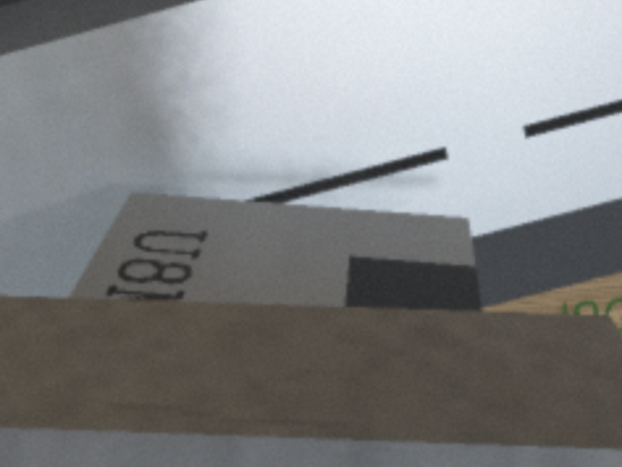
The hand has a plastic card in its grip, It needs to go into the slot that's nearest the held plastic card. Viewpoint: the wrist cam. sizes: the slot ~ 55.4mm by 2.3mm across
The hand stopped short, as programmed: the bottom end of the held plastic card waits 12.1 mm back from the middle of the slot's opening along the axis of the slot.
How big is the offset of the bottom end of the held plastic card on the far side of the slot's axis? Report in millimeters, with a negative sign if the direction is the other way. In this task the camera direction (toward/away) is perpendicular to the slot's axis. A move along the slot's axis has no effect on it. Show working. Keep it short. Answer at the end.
Tip at [296, 206], slot at [289, 194]
Gap along the axis ≈ 12.1 mm
Pushed straight in, it lands at [292, 180]
Its miss has a component of 13.7 px nearer to the camera
Scale that way ≈ 5.54 px/mm
Offset = 13.7 / 5.54 = 2.5 mm
Answer: -2.5
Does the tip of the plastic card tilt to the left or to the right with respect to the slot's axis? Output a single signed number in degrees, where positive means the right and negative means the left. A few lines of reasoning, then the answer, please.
Tip at [296, 206]
30 mm back along its center line: [277, 295]
If it were straight, that would be at [310, 289]
The difference has a component of 33.7 px to the left
At about 7.46 px/mm, that's 33.7 / 7.46 = 4.5 mm
Its rear end leans asin(4.5 / 30) = 9° that way, so its tip points to the right
Answer: 9
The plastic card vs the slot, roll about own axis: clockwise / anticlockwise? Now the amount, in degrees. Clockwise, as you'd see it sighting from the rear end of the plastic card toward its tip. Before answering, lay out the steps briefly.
Across its tip, its midline runs from [139, 194] to [459, 219]
Matched to the slot, that would run from [146, 237] to [455, 173]
So it's rolled about 17° clockwise
Answer: clockwise, 17°
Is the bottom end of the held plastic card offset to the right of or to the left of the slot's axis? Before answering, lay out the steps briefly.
Tip at [296, 206], slot at [289, 194]
Gap along the axis ≈ 12.1 mm
Pushed straight in, it lands at [292, 180]
Its miss has a component of 4.7 px to the right
Scale that way ≈ 5.86 px/mm
Offset = 4.7 / 5.86 = 0.8 mm
Answer: right
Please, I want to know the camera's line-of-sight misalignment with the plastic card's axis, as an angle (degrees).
24°
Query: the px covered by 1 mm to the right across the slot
5.9
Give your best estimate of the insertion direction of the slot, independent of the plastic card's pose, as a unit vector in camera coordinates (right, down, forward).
[0.00, -0.22, 0.97]
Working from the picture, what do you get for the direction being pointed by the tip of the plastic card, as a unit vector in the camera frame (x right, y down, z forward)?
[0.14, -0.25, 0.96]
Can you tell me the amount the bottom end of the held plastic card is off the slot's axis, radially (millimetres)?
2.6 mm
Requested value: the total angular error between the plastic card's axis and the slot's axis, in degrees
9°
